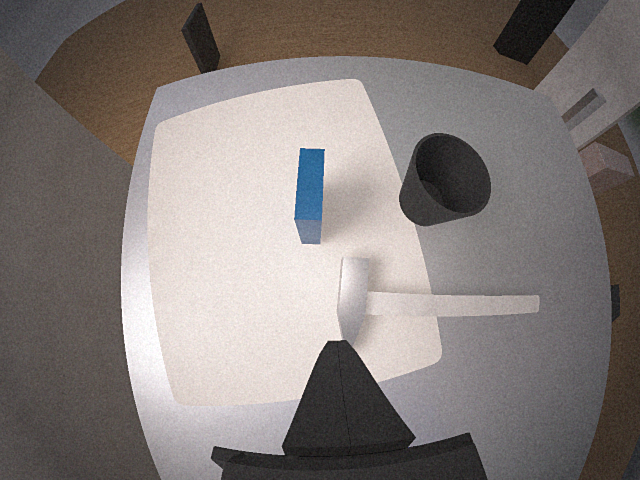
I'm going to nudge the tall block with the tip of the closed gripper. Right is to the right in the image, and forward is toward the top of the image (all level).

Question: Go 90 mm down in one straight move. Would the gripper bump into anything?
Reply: No.
